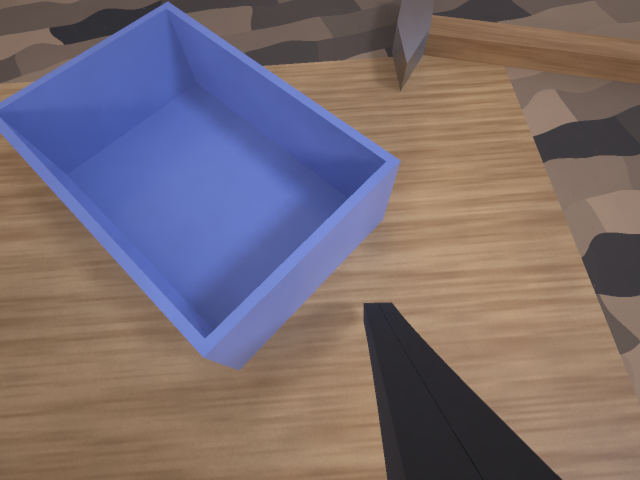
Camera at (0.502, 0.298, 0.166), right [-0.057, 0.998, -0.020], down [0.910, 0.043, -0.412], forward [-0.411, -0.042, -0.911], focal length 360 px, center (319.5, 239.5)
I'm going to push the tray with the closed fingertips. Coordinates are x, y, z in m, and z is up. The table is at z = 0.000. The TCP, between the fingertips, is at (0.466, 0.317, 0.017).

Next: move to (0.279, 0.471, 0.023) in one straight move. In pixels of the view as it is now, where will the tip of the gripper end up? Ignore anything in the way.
(635, 13)

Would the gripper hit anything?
No.

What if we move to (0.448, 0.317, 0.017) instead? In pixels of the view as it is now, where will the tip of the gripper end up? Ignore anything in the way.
(376, 270)

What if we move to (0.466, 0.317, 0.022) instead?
(378, 307)

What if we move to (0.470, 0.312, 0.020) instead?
(366, 318)
